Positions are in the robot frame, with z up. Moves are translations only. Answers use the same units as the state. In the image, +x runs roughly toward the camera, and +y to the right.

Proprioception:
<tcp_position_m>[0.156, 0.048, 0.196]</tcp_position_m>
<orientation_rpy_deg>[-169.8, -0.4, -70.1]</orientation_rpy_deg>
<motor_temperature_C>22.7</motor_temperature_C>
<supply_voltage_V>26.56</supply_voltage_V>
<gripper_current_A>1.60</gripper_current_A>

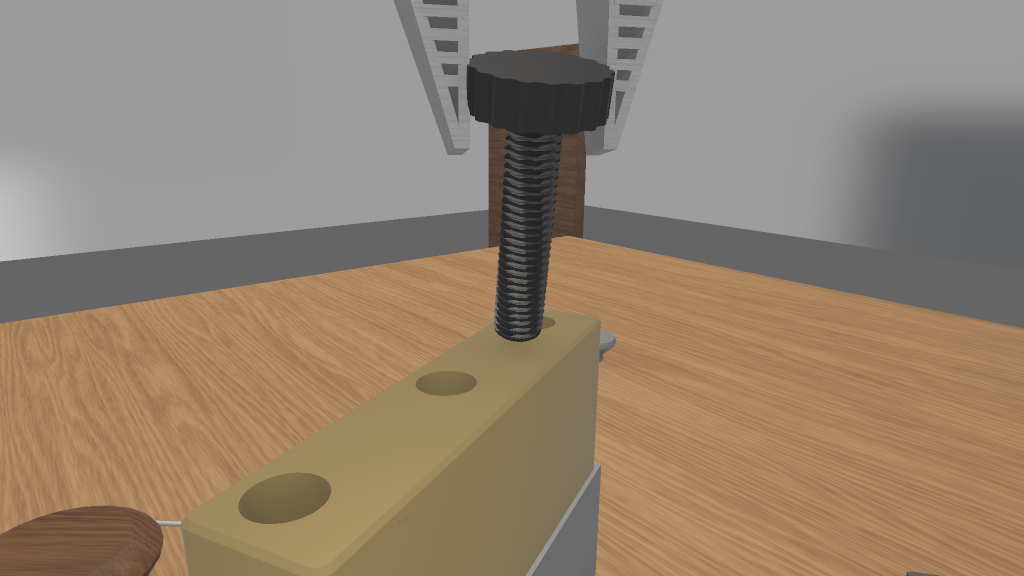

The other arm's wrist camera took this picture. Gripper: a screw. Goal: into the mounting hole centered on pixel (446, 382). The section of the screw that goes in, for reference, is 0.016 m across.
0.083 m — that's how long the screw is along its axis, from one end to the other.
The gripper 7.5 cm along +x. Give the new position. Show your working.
Now at [0.156, 0.048, 0.196]
Move by [0.075, 0.000, 0.000]
x: 0.156 + 0.075 = 0.231
y: 0.048 + 0.000 = 0.048
z: 0.196 + 0.000 = 0.196
So: [0.231, 0.048, 0.196]

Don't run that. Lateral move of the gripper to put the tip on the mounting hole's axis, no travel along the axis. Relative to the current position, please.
[0.032, -0.017, 0.000]
